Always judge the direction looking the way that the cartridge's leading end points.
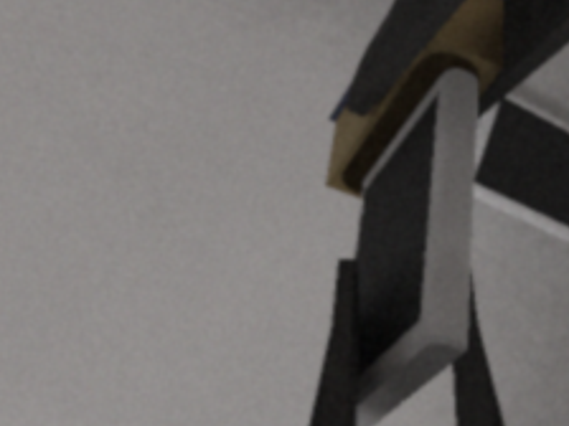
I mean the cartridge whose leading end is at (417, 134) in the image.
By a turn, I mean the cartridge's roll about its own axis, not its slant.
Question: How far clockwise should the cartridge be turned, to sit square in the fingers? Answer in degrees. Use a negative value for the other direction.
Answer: -27.7
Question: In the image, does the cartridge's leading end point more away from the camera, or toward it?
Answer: Away
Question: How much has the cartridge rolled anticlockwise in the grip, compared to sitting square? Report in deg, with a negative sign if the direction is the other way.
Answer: -27.7
